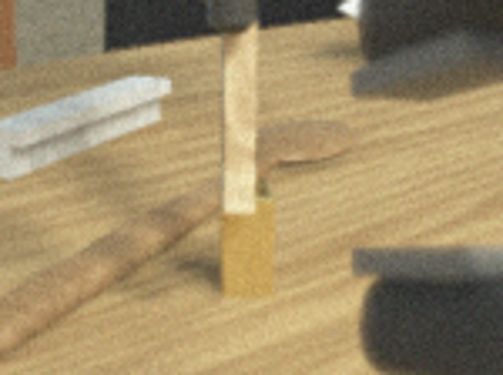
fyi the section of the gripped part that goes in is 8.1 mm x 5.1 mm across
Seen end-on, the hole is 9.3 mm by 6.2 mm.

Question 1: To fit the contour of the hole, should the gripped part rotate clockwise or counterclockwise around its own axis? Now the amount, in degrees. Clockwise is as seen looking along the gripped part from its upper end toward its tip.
Hard to tell from this view: somewhere between 14° clockwise and 18° counterclockwise. I'd look again from closer, or from another side.
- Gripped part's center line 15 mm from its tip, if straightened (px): [238, 118]
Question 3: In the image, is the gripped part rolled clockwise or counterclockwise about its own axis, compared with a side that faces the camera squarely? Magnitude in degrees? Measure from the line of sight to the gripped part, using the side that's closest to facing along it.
Unclear from this view: somewhere between 5° clockwise and 27° counterclockwise. A closer look or another angle would help.
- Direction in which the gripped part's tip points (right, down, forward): [0.01, 0.98, 0.22]
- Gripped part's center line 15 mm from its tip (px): [238, 116]
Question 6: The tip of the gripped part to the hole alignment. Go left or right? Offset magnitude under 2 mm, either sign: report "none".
none
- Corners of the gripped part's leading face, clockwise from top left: [221, 203], [251, 202], [255, 211], [223, 212]
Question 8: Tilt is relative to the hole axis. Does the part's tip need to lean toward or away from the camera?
It needs to lean away from the camera.
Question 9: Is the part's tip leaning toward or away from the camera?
It's leaning toward the camera.
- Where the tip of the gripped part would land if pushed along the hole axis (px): [237, 211]
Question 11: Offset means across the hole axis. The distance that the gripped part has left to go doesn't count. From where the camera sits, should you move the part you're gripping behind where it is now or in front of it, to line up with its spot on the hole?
Behind
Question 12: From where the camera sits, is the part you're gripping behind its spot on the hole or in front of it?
In front
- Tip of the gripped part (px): [237, 207]
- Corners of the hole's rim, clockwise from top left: [227, 181], [262, 181], [266, 196], [230, 196]
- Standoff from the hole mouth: 1 mm
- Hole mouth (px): [246, 189]
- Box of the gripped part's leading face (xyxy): [221, 202, 255, 212]
